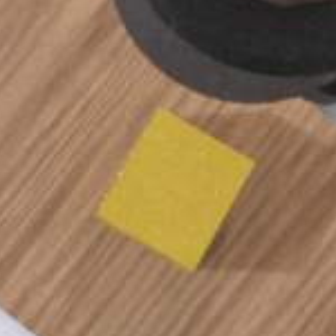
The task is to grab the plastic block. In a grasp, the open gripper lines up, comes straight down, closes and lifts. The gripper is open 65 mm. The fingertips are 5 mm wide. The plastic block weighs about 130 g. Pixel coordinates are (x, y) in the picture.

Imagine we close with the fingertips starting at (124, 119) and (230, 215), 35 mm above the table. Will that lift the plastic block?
Yes
